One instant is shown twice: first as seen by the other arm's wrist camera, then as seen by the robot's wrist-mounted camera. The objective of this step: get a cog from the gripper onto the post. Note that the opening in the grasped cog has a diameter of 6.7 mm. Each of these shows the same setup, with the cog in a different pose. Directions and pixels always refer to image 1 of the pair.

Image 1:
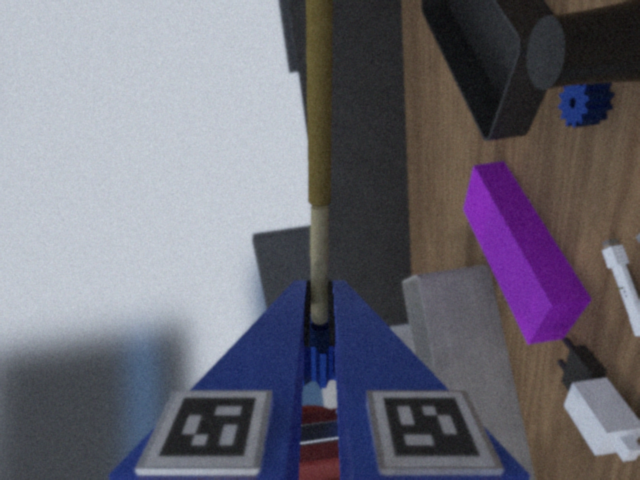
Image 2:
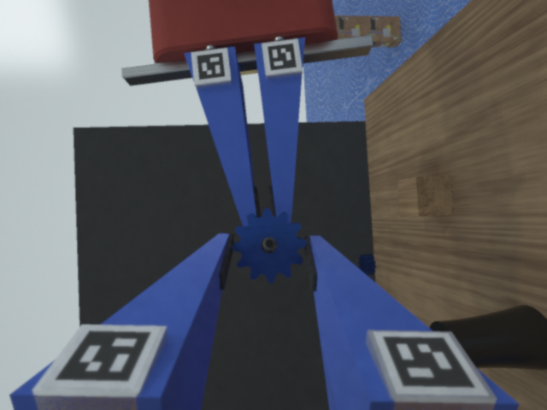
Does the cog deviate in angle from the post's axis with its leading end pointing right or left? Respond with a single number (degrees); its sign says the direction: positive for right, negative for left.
-1
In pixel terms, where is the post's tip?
(319, 321)
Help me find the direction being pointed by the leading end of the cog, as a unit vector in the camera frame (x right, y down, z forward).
[-0.01, -0.90, -0.44]

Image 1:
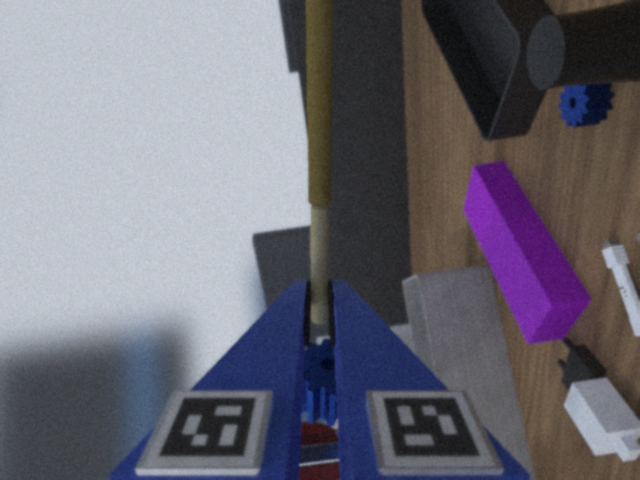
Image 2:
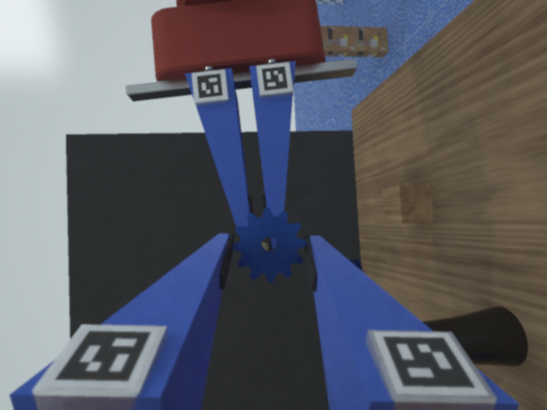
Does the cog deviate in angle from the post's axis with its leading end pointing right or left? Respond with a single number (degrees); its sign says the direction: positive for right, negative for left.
1
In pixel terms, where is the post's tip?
(319, 321)
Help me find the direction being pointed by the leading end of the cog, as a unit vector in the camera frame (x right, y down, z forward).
[0.01, -0.90, -0.43]

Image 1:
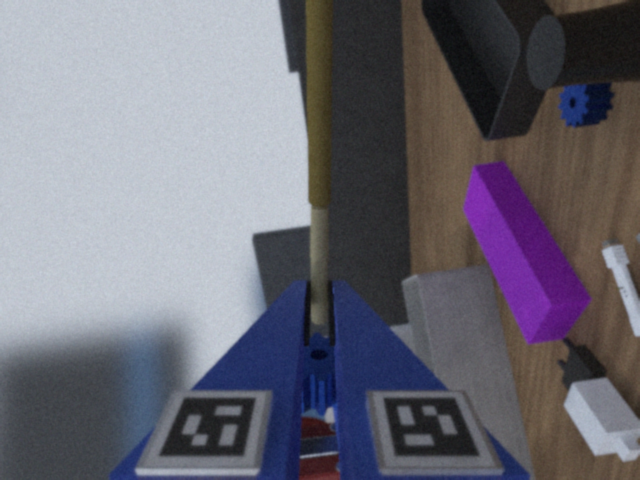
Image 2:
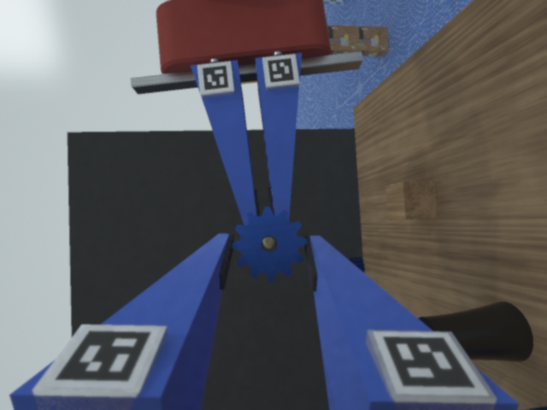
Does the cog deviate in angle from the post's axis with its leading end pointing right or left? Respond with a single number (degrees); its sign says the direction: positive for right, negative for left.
-1
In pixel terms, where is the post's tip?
(319, 321)
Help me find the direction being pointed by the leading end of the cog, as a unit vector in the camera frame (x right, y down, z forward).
[-0.01, -0.93, -0.36]

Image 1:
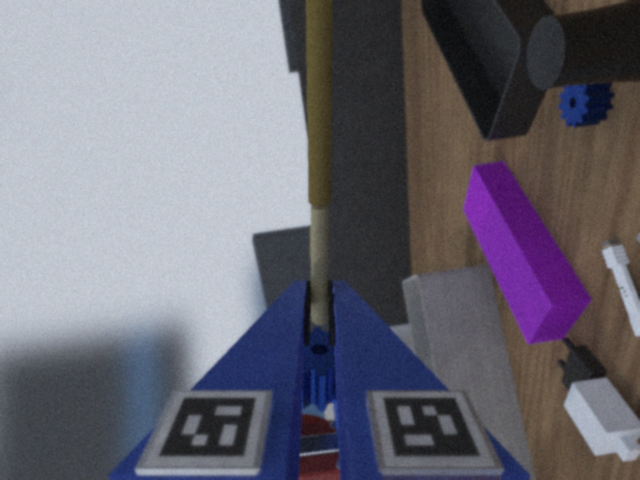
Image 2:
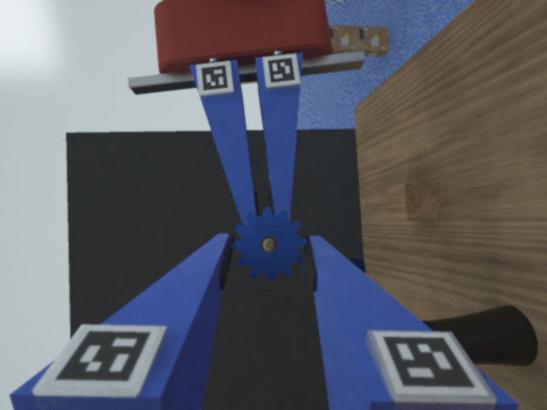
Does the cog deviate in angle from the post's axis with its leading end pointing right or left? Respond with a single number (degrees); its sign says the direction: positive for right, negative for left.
0
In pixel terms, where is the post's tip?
(319, 321)
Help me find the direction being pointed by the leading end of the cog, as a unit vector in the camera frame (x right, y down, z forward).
[0.00, -0.93, -0.37]
